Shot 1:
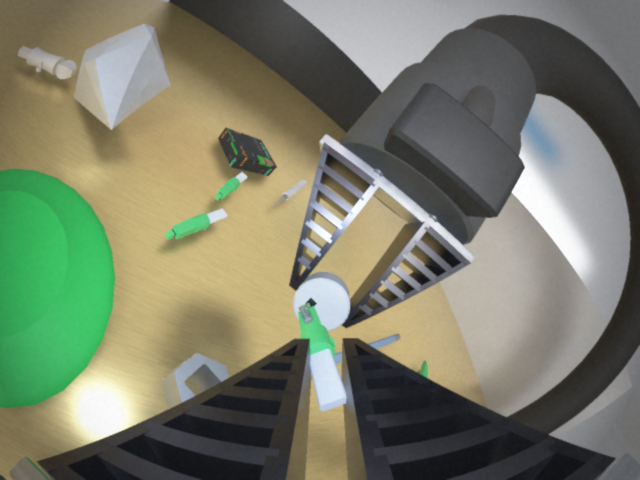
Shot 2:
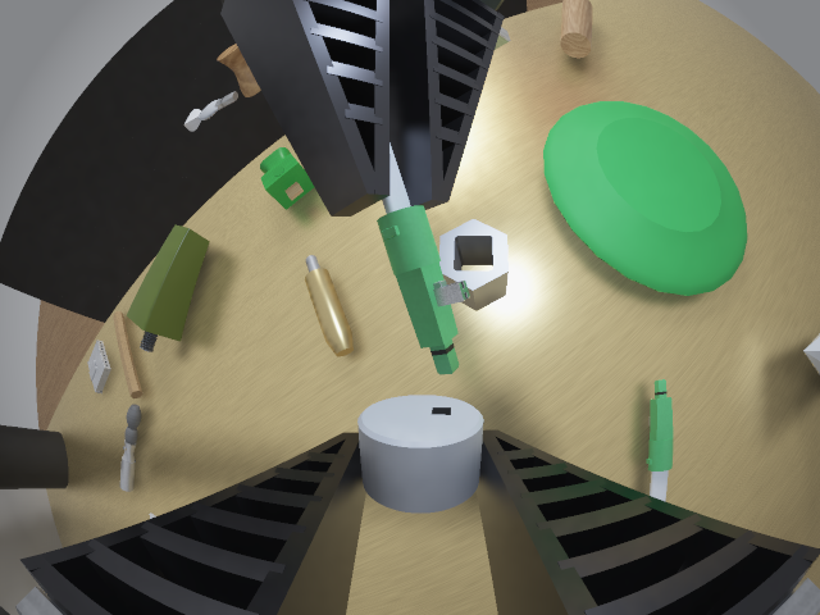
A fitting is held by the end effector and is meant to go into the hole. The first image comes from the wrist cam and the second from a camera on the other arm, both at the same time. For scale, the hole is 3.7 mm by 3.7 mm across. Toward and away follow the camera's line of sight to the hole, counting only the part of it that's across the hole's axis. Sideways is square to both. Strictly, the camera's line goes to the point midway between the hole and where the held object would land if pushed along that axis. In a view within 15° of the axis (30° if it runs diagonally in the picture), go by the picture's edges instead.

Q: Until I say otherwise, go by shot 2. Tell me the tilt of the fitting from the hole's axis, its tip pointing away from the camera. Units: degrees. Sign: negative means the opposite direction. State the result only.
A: 4
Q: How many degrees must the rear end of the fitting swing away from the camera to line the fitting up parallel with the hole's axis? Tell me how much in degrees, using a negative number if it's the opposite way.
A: 4
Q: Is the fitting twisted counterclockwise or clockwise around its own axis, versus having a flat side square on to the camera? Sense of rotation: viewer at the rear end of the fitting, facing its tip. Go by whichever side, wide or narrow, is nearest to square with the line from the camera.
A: clockwise
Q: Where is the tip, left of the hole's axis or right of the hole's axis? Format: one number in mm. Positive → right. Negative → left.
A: 2
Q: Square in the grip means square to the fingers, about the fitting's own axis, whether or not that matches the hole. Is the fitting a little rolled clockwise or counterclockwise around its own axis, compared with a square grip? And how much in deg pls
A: Can't tell exactly from this view: probably between 9 deg counterclockwise and 41 deg counterclockwise. I'd look again from closer, or from another side.
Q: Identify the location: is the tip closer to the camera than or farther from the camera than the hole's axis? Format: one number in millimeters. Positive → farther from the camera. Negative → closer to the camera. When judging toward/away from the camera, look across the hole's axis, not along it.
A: 0
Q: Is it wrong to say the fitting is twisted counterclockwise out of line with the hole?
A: Yes
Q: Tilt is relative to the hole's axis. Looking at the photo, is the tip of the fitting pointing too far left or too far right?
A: It's pointing too far right.
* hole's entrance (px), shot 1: (311, 303)
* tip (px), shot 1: (306, 306)
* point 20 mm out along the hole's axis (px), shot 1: (304, 319)
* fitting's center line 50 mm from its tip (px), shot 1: (330, 393)
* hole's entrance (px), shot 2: (441, 411)
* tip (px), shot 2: (449, 371)
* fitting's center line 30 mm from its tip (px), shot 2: (405, 229)
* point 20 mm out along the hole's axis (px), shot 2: (441, 318)
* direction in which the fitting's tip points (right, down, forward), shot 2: [0.30, 0.95, 0.11]
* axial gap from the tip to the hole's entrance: 9 mm
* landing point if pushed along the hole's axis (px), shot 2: (448, 411)
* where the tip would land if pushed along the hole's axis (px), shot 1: (309, 300)
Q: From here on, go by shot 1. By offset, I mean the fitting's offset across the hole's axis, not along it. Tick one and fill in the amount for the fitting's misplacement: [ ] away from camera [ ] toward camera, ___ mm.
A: Toward camera, 1 mm
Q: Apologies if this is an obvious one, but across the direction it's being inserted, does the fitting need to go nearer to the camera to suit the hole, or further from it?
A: further
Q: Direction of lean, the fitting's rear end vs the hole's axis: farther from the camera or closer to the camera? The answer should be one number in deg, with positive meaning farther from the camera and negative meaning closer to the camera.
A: 2
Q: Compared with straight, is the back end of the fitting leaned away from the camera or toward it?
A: Away from the camera
